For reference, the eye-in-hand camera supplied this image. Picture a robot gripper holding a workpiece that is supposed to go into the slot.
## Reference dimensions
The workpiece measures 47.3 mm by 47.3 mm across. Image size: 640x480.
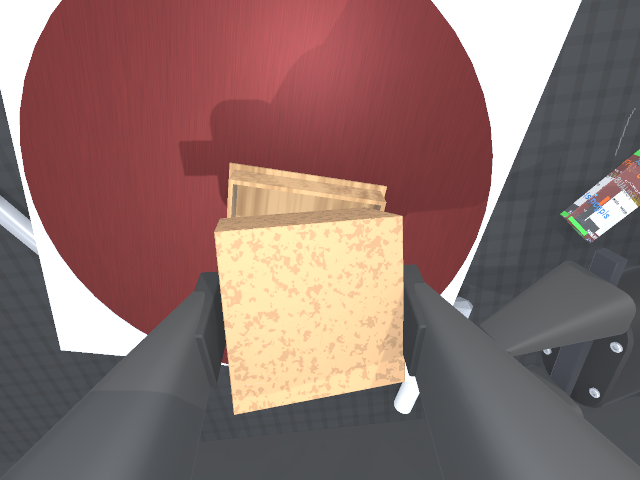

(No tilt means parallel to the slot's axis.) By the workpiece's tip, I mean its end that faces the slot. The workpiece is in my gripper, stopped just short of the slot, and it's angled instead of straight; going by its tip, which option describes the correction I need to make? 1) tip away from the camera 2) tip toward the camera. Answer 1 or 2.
2

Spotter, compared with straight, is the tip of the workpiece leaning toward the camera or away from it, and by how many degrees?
Away from the camera, 19°

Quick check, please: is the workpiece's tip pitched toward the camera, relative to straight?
No

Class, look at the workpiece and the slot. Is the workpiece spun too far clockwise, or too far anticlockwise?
anticlockwise

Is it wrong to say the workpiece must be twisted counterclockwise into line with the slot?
Yes

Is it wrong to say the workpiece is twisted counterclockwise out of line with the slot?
No

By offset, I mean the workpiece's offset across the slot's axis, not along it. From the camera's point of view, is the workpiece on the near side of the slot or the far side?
The near side.

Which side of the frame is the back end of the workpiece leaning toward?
Right

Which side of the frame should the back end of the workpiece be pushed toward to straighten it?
Left

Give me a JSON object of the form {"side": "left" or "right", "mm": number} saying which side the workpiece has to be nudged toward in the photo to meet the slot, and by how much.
{"side": "left", "mm": 0.9}

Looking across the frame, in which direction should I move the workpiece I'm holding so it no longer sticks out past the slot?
To the left.
